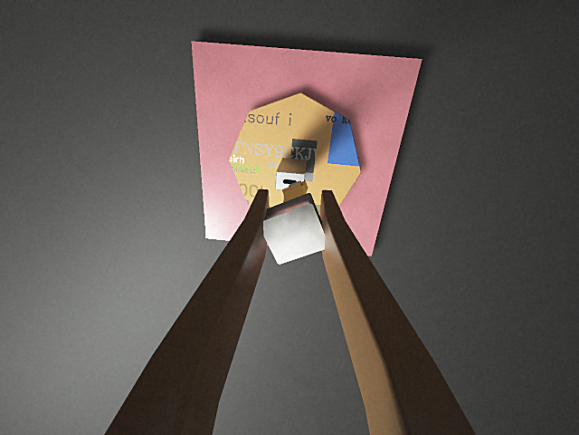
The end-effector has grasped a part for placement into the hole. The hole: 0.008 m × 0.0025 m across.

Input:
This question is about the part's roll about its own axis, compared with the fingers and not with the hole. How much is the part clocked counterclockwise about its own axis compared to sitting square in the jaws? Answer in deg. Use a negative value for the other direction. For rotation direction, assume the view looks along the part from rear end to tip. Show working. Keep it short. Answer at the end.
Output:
Across its tip, its midline runs from (289, 186) to (301, 181)
Square in the fingers, that would run from (288, 183) to (301, 183)
So it's rolled about 23° counterclockwise
=> 23
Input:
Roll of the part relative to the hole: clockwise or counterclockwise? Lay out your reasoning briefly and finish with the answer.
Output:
Across its tip, its midline runs from (289, 186) to (301, 181)
Matched to the hole, that would run from (288, 183) to (301, 184)
So it's rolled about 27° counterclockwise
=> counterclockwise
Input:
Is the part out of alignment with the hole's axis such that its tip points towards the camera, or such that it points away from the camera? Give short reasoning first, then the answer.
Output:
If it were straight, the part would be seen about 18° from end-on
It's seen about 16° from end-on
Its rear end leans 18 - 16 = 2° towards the camera, so its tip points away from the camera
=> away
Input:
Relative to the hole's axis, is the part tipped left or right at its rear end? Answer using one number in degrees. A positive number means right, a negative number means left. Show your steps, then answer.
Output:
Tip at (294, 183)
50 mm back along its center line: (294, 223)
If it were straight, that would be at (286, 226)
The difference has a component of 6.9 px right
At about 2.84 px/mm, that's 6.9 / 2.84 = 2.4 mm
Its rear end leans asin(2.4 / 50) = 3° that way, so its tip points left
=> 3
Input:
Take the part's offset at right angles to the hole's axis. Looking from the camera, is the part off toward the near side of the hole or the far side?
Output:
Near side
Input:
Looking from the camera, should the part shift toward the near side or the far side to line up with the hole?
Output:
Far side
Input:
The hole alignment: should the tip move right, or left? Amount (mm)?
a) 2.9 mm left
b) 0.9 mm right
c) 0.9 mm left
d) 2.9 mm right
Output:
a
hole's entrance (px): (290, 182)
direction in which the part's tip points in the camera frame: [0.02, -0.40, 0.92]
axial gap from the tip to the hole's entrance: 9.5 mm
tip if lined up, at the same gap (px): (288, 187)
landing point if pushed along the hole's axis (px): (295, 178)
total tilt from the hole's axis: 3 degrees
